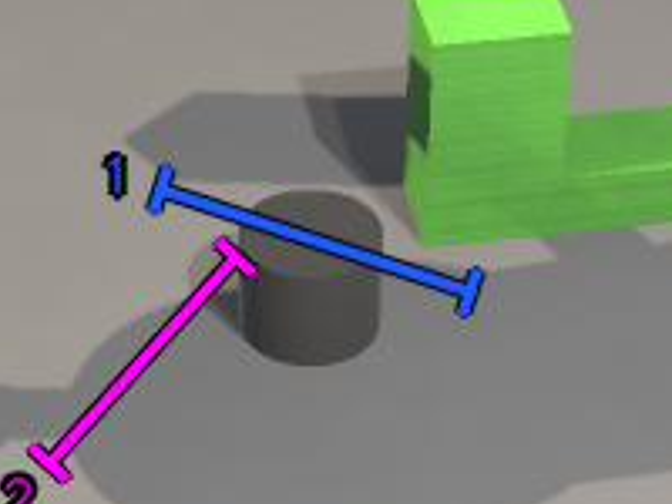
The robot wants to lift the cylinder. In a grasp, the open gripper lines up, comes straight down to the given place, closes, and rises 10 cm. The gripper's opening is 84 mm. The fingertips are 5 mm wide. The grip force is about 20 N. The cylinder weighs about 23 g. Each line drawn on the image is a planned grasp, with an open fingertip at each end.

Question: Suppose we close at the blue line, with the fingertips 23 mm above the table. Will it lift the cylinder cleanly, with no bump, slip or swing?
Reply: Yes
